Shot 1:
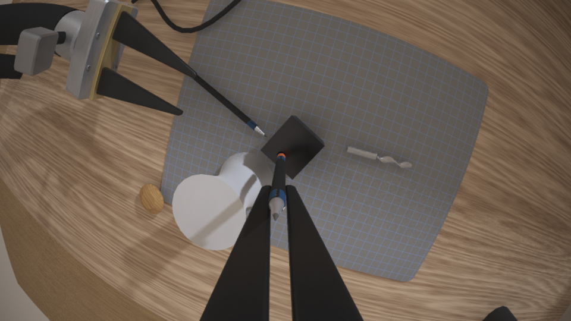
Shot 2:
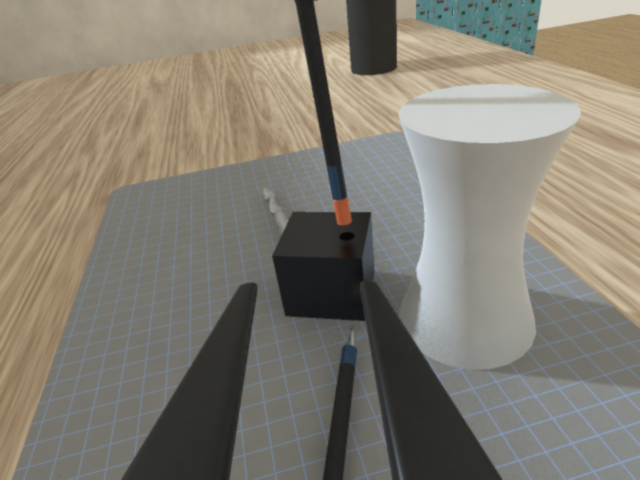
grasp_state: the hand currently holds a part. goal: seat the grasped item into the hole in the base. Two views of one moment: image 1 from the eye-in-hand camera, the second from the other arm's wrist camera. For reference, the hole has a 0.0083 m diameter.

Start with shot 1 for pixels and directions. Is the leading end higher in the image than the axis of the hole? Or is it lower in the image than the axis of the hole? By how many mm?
0.2 mm lower

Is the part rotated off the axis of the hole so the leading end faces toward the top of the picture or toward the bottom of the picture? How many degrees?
0.4 degrees down

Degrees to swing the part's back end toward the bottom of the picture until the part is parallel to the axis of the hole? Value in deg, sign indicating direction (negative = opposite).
0.4

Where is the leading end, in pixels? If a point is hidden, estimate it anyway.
(281, 157)

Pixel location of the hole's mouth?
(281, 155)

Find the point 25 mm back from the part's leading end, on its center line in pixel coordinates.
(280, 161)

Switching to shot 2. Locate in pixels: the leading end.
(344, 223)

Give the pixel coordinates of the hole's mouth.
(346, 236)

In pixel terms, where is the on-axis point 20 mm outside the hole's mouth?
(343, 203)

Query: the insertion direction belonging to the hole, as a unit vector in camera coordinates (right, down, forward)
[0.11, 0.82, 0.56]

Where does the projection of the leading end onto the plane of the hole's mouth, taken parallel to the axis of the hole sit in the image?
(345, 235)

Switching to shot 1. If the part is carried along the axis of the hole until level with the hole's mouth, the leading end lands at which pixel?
(282, 155)
